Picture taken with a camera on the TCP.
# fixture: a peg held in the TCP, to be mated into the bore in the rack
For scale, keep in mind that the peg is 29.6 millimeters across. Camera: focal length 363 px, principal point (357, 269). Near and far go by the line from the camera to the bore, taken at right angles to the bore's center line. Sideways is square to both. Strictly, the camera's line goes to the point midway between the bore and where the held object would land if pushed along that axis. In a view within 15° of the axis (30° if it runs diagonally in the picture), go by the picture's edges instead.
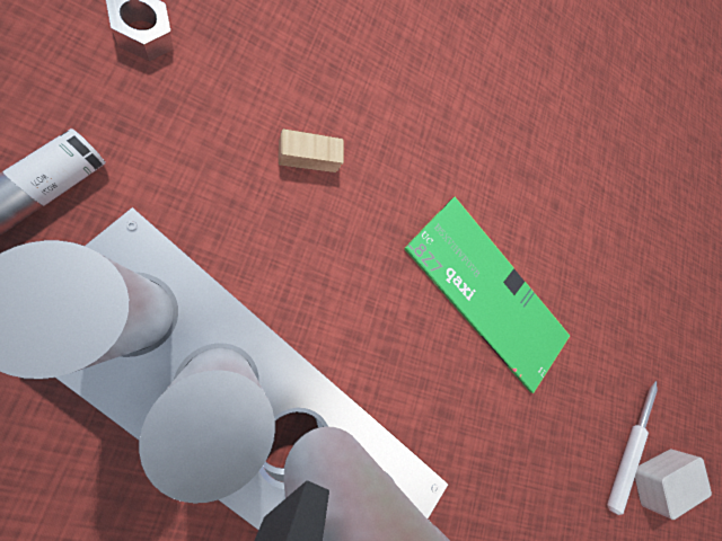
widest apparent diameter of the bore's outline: 75 px
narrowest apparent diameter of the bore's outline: 64 px
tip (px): (326, 471)
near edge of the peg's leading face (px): (304, 434)
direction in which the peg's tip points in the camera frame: [-0.23, 0.19, 0.95]
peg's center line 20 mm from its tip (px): (336, 494)
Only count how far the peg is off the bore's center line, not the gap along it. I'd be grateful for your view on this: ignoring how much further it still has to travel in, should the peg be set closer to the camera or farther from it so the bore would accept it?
farther
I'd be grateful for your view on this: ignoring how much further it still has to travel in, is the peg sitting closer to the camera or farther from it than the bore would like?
closer
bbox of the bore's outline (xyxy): [260, 412, 328, 484]
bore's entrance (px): (295, 447)
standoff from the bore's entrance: 38.2 mm
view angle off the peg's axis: 20°
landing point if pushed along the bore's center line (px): (304, 438)
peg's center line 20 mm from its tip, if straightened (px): (343, 497)
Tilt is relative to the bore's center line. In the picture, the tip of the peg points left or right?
right
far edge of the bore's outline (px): (312, 475)
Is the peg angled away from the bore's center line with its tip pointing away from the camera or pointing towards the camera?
away
